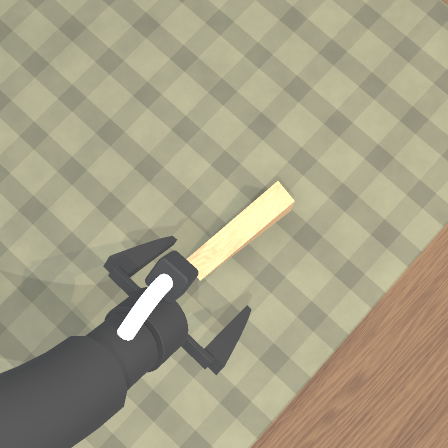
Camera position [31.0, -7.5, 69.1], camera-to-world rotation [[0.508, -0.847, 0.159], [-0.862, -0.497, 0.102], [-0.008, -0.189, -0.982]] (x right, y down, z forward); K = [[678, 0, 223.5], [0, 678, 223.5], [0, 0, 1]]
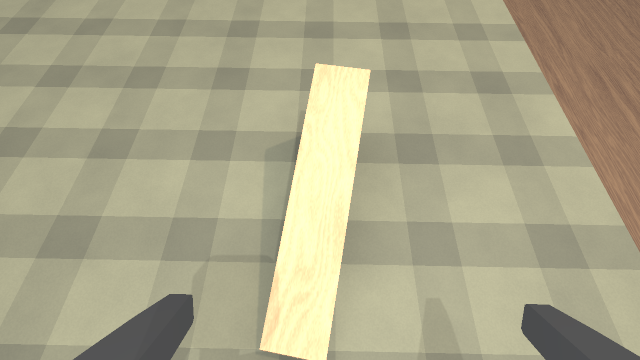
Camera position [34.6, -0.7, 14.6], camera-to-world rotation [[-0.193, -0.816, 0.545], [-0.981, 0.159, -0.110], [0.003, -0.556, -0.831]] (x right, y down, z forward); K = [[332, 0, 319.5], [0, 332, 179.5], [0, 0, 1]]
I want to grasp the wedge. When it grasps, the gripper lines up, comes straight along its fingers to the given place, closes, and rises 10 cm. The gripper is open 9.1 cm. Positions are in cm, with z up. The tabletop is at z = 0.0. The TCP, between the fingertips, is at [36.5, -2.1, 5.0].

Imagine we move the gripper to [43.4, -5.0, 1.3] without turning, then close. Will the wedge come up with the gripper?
Yes

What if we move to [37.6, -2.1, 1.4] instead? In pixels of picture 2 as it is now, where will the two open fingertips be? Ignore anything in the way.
[222, 298] and [459, 305]

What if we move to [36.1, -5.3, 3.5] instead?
[307, 309] and [595, 317]
